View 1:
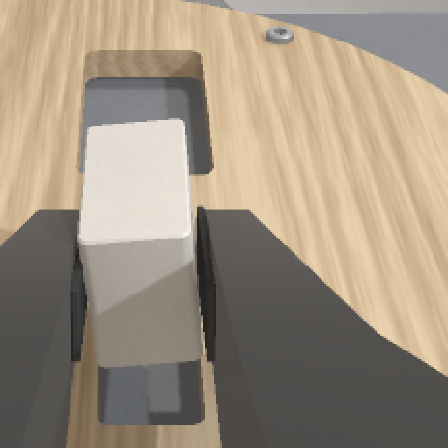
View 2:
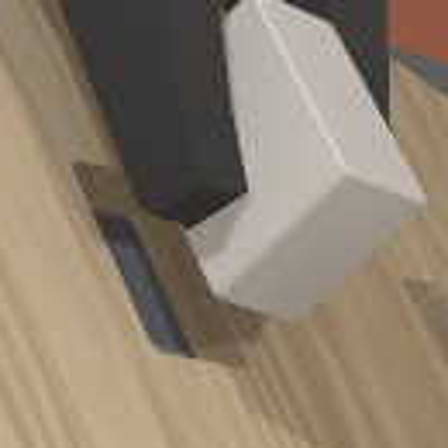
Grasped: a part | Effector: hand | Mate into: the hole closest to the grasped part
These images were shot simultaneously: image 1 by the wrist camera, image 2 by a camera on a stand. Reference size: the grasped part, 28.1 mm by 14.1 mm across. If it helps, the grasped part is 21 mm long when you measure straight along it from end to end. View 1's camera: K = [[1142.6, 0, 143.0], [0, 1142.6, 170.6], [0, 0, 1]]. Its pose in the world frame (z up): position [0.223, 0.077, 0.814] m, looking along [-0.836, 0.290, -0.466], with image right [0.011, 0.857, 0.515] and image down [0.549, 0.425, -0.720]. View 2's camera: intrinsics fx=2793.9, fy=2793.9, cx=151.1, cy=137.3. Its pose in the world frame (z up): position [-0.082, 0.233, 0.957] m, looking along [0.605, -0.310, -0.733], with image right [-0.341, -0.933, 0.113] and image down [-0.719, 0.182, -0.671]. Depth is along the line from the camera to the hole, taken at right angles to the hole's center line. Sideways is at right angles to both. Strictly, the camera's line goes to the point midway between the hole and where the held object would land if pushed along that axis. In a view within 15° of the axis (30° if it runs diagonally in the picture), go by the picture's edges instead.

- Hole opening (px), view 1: (149, 352)
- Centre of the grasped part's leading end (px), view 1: (149, 297)
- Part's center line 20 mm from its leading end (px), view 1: (135, 181)
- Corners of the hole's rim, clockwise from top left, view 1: (101, 290), (195, 289), (205, 424), (96, 425)
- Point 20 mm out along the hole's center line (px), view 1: (150, 242)
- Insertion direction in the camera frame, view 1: [0.00, 0.84, 0.55]
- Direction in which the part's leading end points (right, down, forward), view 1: [0.10, 0.83, 0.55]
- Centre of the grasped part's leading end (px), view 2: (211, 218)
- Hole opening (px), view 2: (159, 262)
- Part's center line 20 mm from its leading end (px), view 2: (333, 99)
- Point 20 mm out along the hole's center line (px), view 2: (265, 144)
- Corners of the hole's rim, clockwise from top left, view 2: (67, 158), (163, 181), (252, 370), (154, 351)
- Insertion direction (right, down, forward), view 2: [-0.58, 0.67, 0.47]
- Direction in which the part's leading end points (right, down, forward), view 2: [-0.65, 0.65, 0.40]
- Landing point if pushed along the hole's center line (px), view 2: (163, 271)
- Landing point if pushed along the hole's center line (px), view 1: (149, 346)

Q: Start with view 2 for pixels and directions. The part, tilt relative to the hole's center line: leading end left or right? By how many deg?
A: Left, 4°

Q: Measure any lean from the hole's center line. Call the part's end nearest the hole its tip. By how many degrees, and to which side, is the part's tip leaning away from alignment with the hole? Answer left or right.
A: 4 degrees, left

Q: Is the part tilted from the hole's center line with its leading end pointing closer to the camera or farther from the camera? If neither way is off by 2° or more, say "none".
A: Closer

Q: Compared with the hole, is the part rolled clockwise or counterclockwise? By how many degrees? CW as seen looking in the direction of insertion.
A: Clockwise, 1°

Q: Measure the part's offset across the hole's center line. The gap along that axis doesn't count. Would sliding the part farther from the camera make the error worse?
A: No

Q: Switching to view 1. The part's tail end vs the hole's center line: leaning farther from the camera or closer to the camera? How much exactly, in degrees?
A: 0°

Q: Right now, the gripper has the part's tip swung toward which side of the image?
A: Right

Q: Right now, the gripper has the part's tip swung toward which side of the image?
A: Right
